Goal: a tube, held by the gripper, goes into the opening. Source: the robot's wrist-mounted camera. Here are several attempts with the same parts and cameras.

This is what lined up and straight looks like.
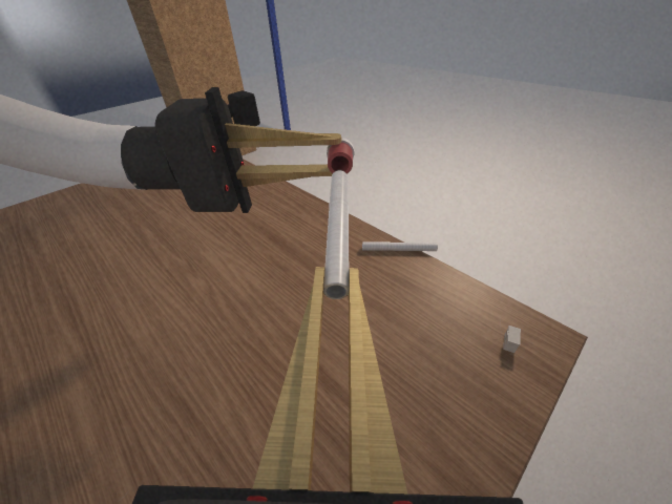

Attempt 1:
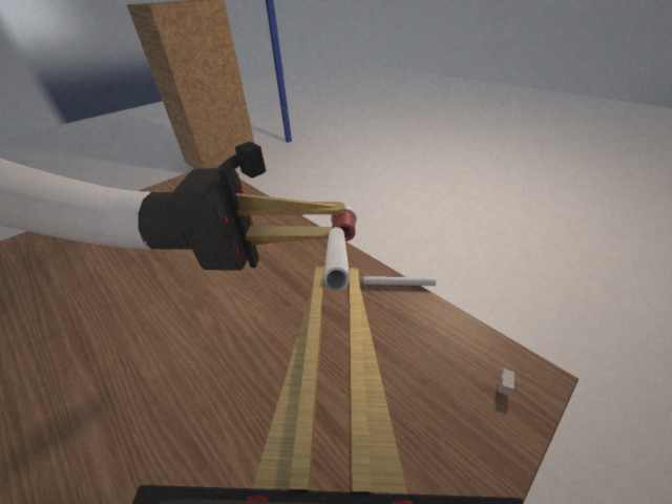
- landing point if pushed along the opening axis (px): (336, 227)
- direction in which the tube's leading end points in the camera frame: [0.00, -0.25, 0.97]
